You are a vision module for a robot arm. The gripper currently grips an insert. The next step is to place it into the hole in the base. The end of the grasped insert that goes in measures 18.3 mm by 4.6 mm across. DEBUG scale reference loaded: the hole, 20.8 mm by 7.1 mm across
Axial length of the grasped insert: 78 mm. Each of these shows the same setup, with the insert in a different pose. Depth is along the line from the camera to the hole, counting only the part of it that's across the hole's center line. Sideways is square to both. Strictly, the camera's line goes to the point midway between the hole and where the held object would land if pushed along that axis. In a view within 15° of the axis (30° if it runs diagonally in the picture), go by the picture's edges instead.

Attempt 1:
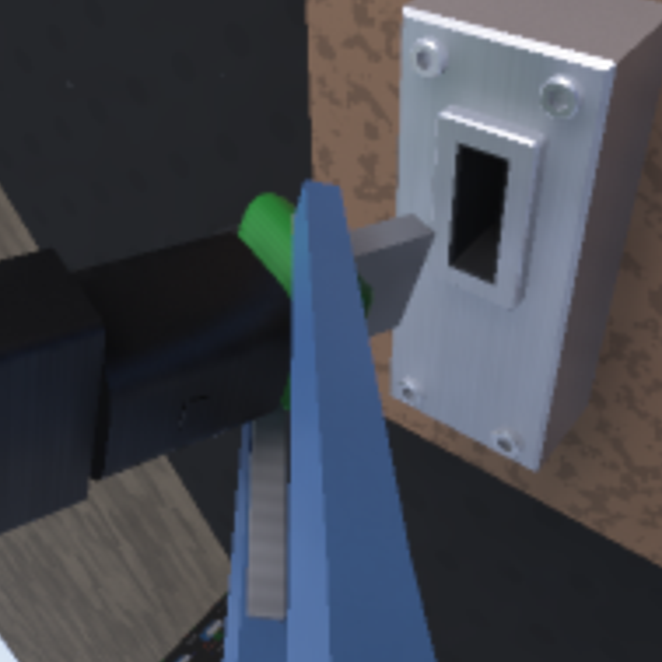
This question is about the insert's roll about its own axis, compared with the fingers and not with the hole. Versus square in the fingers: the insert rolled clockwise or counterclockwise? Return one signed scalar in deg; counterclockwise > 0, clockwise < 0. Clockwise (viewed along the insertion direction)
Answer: +1

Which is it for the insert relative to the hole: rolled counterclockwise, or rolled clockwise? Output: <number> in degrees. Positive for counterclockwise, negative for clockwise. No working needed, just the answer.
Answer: -11

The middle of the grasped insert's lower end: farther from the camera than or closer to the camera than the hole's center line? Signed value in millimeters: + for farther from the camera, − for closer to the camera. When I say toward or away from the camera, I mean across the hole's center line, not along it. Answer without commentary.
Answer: +7.7

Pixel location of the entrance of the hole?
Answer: [476, 216]

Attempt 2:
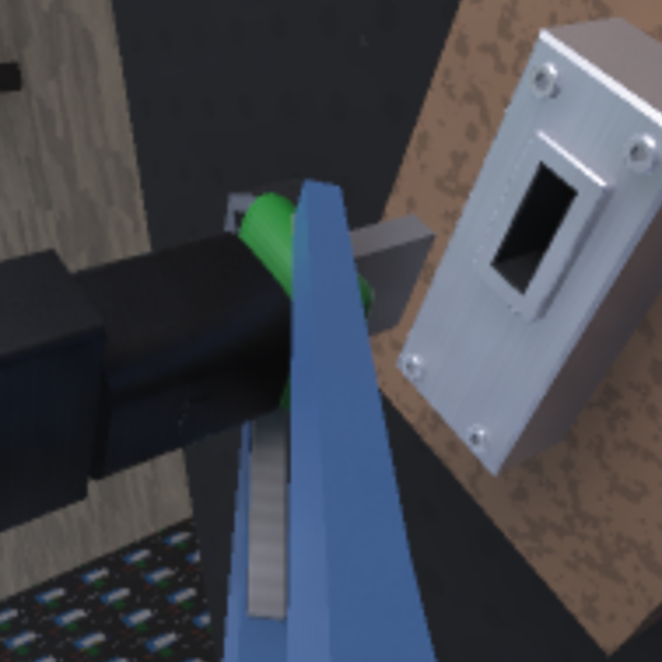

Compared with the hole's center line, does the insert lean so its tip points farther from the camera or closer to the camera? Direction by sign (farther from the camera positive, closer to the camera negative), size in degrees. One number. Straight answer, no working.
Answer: 0

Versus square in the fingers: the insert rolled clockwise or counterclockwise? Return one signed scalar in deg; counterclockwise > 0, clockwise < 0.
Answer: 0

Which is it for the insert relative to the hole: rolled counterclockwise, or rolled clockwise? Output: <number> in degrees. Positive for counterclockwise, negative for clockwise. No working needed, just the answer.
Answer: 0

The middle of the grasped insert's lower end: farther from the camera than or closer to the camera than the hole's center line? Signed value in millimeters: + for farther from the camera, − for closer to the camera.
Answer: 0.0

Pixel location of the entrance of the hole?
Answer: [531, 231]

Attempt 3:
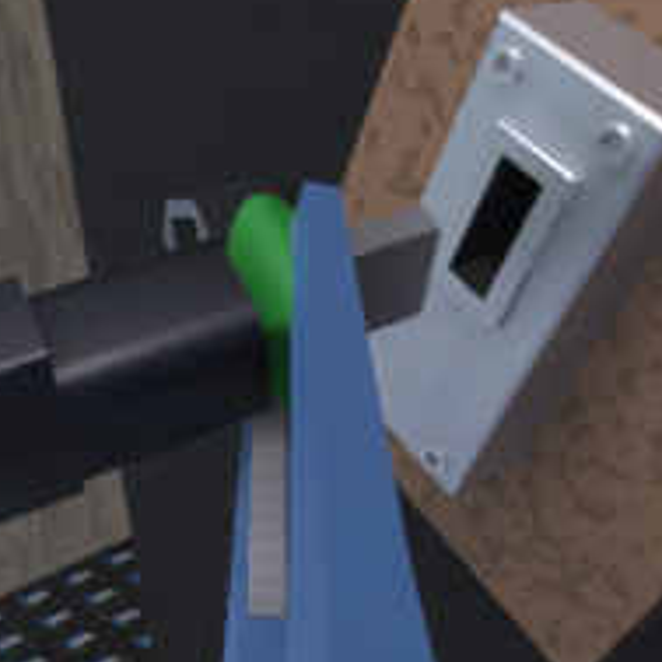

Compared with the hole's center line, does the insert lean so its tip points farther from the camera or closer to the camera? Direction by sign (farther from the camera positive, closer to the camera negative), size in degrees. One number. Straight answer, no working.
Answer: -19

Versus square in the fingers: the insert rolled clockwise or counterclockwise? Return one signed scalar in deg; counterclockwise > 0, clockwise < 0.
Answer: -3

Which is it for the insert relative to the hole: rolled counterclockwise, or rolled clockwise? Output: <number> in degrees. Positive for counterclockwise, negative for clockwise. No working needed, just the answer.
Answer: -2

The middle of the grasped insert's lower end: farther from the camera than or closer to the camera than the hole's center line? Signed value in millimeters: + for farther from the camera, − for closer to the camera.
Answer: +1.4

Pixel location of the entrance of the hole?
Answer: [492, 230]

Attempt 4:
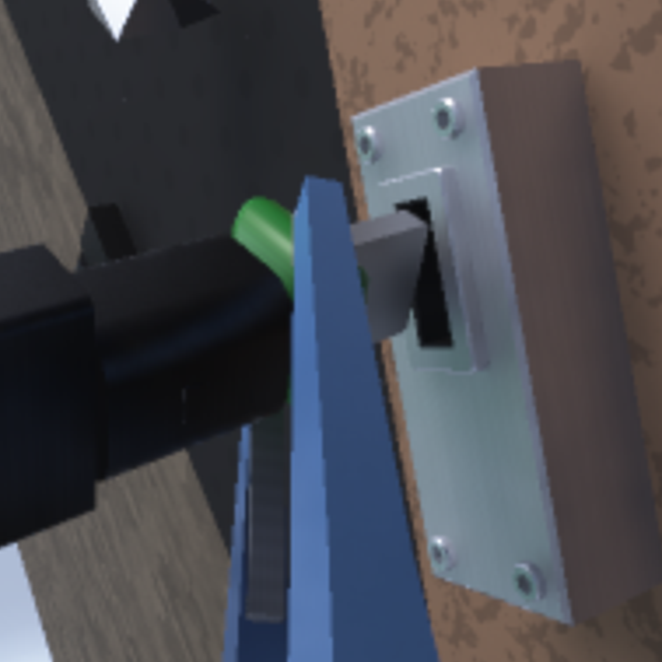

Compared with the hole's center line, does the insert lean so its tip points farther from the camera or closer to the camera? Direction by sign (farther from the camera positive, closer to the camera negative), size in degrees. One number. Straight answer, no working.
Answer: +4

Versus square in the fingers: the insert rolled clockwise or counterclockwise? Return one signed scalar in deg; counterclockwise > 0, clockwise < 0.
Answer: +11

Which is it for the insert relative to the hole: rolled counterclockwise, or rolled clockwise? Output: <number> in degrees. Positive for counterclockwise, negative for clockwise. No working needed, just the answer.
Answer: -34

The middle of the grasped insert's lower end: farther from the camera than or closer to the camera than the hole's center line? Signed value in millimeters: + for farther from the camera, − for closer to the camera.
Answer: -0.2

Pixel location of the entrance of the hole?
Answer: [423, 274]

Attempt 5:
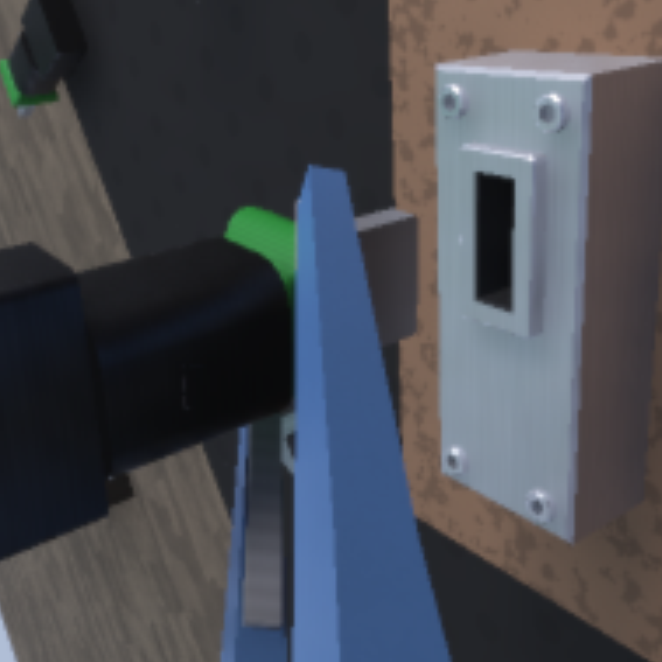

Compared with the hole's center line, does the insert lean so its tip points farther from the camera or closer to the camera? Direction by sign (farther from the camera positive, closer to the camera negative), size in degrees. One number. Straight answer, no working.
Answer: 0

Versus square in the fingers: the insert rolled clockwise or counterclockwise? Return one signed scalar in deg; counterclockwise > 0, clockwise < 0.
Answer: +25

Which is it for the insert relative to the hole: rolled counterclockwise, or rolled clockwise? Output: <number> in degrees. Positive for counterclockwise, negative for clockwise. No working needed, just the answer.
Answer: -3

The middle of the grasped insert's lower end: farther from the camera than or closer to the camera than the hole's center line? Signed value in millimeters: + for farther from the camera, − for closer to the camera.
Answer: -2.1

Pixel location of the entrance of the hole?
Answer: [493, 242]

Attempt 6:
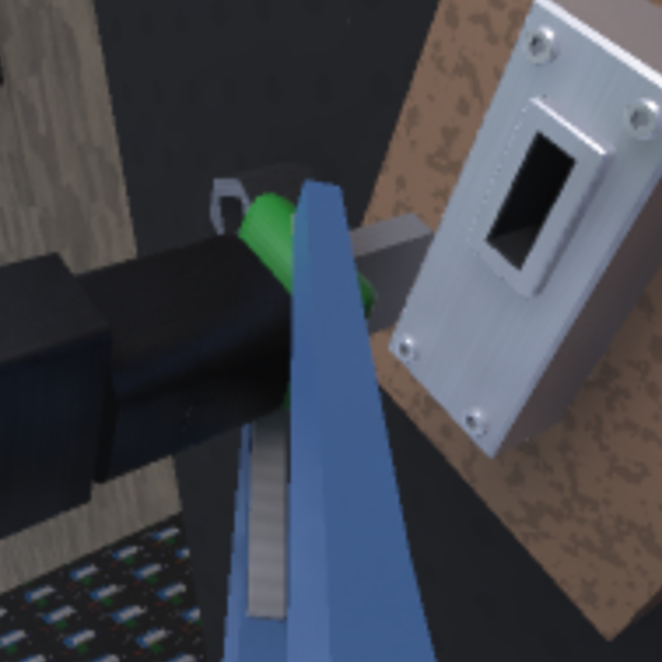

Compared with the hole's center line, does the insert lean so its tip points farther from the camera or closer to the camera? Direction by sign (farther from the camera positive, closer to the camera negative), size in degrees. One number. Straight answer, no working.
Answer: 0

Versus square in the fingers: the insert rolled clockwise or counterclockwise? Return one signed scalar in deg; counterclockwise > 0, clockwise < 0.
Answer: 0

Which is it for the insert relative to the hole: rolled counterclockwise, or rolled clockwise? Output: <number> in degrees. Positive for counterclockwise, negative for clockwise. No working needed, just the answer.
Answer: 0

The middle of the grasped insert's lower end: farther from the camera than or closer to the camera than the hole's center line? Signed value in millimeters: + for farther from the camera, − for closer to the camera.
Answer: +4.7

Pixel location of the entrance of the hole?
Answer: [528, 203]
